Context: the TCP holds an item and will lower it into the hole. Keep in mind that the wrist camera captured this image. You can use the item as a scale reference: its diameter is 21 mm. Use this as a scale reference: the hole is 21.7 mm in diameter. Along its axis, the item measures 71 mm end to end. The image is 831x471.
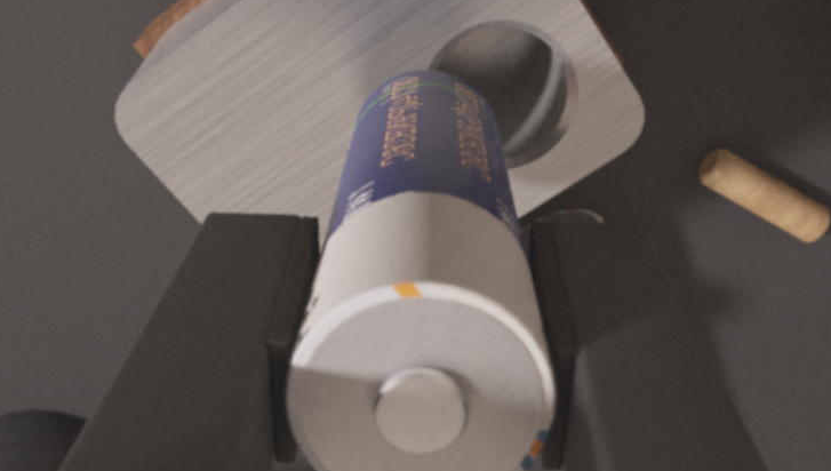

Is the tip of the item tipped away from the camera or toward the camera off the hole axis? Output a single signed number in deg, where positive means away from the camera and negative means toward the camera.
+5

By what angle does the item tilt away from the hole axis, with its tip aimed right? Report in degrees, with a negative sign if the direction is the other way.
+1

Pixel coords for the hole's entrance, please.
(500, 98)

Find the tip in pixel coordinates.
(425, 141)

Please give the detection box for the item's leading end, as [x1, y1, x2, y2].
[353, 69, 498, 209]

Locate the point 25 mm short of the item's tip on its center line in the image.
(424, 202)

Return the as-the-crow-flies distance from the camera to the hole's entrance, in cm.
15.3 cm

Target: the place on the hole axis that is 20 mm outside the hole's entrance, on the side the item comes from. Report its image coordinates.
(515, 147)

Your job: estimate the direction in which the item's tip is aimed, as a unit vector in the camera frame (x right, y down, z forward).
[0.01, -0.40, 0.92]

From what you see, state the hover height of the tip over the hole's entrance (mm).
13.8
